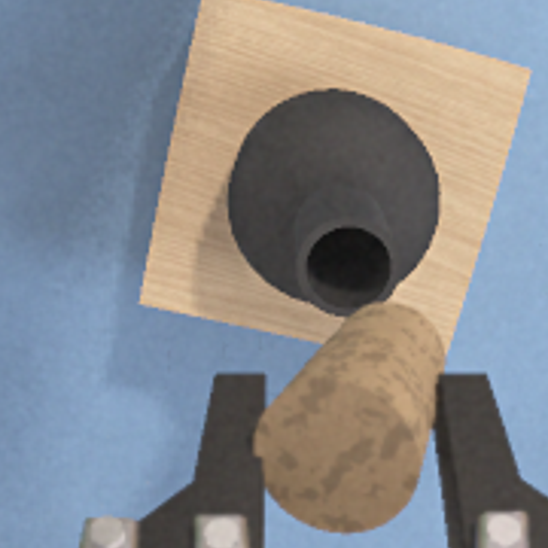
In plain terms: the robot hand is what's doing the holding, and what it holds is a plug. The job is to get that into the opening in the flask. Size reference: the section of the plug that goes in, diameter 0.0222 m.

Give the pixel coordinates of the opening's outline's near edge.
(338, 228)
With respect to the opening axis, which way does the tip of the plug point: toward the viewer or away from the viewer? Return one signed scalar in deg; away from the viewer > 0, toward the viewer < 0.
6.1
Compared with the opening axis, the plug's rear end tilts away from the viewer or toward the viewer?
Toward
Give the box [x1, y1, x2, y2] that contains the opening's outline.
[306, 227, 390, 308]
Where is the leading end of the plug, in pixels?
(389, 356)
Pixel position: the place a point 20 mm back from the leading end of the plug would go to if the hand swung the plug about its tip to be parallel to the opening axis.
(402, 404)
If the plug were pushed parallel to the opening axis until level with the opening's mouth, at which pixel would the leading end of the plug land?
(357, 238)
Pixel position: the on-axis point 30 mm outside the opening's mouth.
(356, 306)
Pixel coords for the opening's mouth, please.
(348, 268)
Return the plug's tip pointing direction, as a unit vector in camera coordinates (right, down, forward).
[0.28, -0.31, 0.91]
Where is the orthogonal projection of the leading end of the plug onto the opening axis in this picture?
(376, 398)
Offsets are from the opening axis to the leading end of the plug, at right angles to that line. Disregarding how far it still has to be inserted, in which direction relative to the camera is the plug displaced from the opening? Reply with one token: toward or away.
toward
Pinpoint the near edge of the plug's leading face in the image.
(378, 302)
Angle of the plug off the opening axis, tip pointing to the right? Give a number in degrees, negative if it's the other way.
15.2
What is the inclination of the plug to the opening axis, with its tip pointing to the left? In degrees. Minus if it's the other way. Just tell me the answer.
-15.2
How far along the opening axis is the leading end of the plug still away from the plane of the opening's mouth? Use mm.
Can't tell exactly from this far: roughly 58 to 83 mm. A closer look would settle it.
